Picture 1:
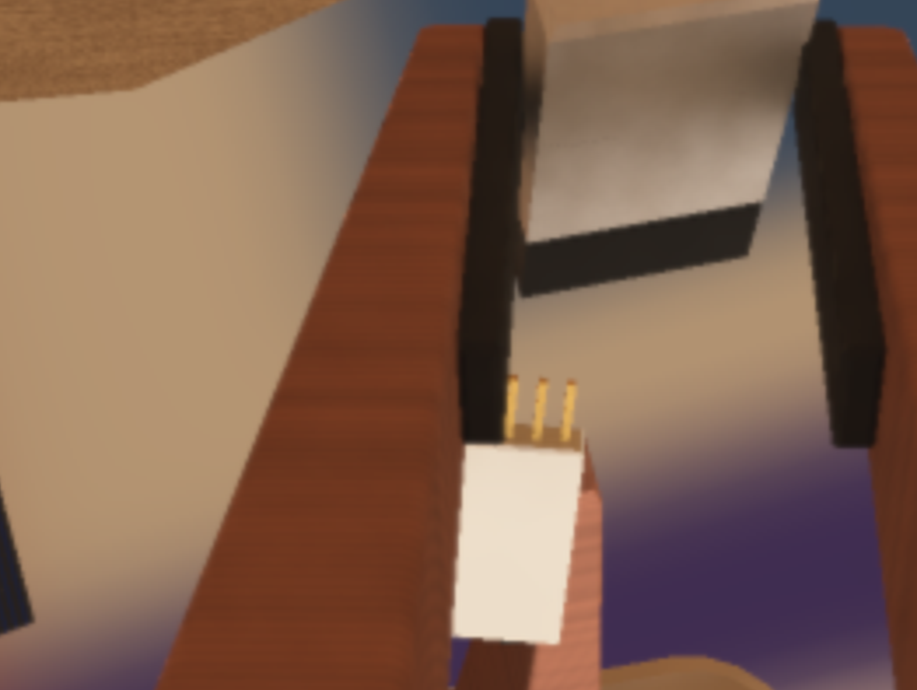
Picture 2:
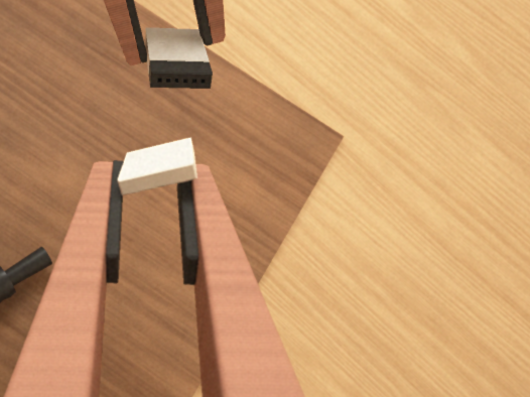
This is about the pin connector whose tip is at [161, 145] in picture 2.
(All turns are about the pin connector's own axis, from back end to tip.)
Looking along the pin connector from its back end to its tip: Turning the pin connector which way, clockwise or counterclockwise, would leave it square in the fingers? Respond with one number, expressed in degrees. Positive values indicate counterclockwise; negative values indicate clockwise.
-16
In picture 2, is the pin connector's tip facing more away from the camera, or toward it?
Away
